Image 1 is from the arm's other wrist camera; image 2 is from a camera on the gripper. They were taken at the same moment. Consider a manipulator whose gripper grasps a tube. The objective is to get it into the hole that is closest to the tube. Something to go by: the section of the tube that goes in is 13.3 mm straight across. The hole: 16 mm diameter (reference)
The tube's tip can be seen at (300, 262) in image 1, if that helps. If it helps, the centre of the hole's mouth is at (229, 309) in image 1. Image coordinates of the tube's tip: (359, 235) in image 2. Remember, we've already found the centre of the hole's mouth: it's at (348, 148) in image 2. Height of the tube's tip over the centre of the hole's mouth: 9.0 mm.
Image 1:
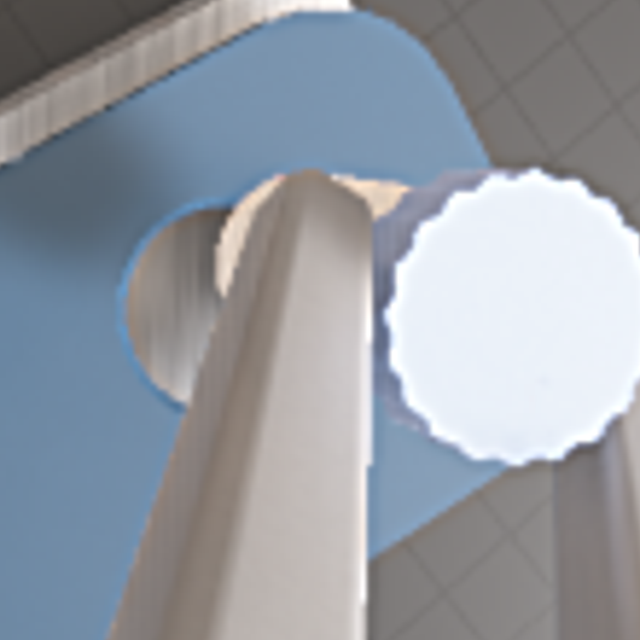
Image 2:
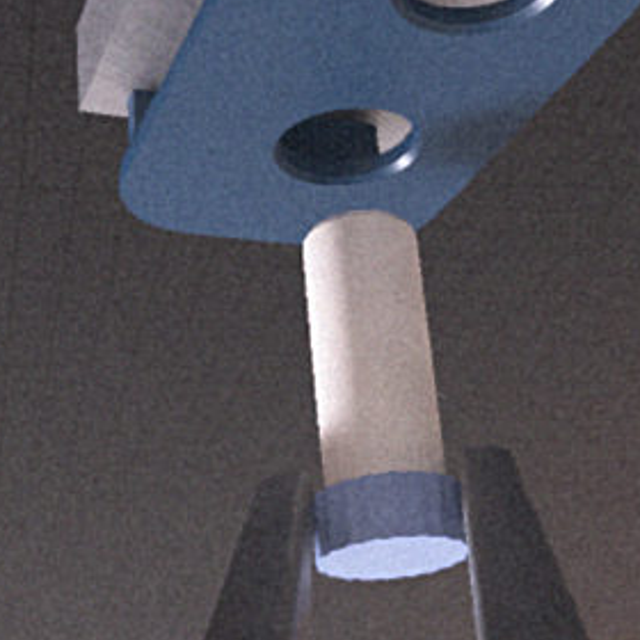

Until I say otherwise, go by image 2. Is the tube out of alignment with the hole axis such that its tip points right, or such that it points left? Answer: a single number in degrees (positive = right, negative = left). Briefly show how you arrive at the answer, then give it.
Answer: Tip at (359, 235)
30 mm back along its center line: (384, 475)
If it were straight, that would be at (385, 478)
The difference has a component of 0.0 px right
At about 9.09 px/mm, that's 0.0 / 9.09 = 0.0 mm
Its tail end leans asin(0.0 / 30) = 0° that way
=> 0
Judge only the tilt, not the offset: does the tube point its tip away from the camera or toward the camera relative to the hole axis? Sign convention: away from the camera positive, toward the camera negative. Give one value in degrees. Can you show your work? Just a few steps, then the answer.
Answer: If it were straight, the tube would be seen about 64° from end-on
It's seen about 61° from end-on
Its tail end leans 64 - 61 = 3° toward the camera, so its tip points away from the camera
=> 3
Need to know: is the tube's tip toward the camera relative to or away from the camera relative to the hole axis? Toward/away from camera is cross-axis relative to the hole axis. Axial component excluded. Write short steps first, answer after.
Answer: Image 2: tip at (359, 235), hole at (348, 148)
Image 1: tip at (300, 262), hole at (229, 309)
Let g be the gap along the axis, d the offset away from image 2's camera, and s the offset to the right in image 2
s ≈ 0.2 mm
In image 2 it looks 10.2 mm out along the axis: 0.87 g + 0.5 d = 10.2
In image 1 it looks -4.6 mm across the axis (down is positive): -0.93 d - 0.35 s = -4.6
Solving: g = 8.9 mm, d = 4.9 mm
=> Away
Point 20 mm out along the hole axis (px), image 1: (320, 331)
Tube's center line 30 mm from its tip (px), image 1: (460, 303)
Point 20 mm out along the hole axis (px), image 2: (364, 304)
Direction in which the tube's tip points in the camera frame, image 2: [-0.10, -0.92, 0.39]
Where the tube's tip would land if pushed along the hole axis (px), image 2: (351, 168)
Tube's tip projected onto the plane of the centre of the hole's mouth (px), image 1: (261, 256)
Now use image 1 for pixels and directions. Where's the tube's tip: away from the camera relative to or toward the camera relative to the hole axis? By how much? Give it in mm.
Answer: Away, 1.7 mm
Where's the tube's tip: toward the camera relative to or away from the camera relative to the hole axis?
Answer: Away
